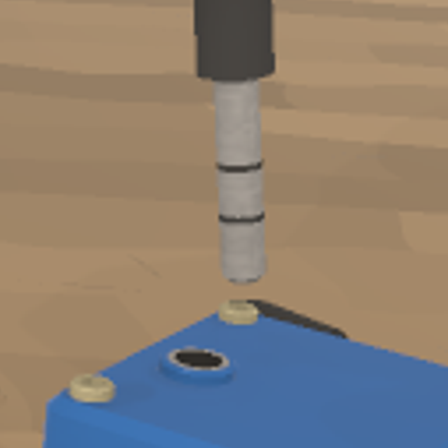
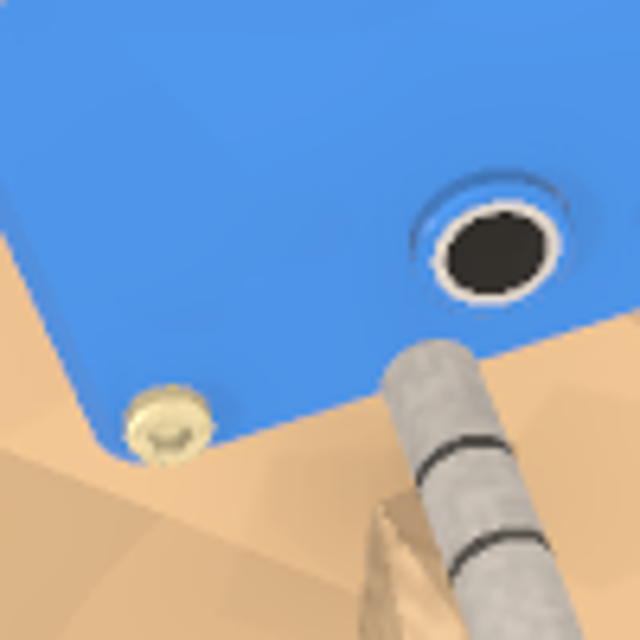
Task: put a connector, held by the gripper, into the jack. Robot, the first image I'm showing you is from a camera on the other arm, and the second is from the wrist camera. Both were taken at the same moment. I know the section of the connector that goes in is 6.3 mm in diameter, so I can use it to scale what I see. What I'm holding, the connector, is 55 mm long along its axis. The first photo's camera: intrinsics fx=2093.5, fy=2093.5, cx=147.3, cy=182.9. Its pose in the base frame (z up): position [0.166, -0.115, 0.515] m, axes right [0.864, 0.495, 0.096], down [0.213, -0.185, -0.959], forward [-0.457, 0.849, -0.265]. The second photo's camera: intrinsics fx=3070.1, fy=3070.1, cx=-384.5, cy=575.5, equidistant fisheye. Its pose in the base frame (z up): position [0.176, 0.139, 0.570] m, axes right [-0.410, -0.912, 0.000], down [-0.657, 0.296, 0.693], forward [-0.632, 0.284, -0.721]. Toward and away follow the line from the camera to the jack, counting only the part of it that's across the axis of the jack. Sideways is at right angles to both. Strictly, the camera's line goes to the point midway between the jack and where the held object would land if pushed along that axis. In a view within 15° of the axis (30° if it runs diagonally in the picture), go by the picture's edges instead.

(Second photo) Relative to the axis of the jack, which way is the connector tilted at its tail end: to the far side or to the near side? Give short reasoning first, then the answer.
If it were straight, the connector would be seen about 42° from end-on
It's seen about 50° from end-on
Its tail end leans 50 - 42 = 8° to the far side, so its tip points to the near side
=> far side
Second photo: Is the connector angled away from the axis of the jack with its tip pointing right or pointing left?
left
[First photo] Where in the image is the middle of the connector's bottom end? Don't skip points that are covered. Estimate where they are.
(244, 279)
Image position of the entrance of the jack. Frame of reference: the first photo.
(198, 359)
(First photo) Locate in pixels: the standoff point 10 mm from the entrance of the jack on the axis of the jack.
(205, 292)
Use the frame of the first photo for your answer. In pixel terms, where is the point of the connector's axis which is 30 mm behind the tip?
(235, 73)
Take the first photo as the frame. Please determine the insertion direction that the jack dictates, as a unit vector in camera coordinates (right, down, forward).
[-0.10, 0.96, 0.26]
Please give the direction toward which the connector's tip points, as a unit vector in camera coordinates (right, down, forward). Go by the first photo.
[0.05, 0.97, 0.25]
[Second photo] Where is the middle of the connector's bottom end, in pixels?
(424, 364)
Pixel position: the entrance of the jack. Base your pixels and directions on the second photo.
(496, 253)
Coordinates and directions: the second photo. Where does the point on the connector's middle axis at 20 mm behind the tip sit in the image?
(516, 607)
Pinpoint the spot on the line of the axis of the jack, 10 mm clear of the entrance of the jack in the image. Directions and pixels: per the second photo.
(530, 350)
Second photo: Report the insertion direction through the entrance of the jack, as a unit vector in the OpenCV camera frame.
[0.00, -0.69, 0.72]
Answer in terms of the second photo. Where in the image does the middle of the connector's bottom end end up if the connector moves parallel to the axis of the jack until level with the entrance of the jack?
(392, 257)
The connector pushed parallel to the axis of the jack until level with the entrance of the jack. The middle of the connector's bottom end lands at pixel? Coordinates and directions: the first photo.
(235, 351)
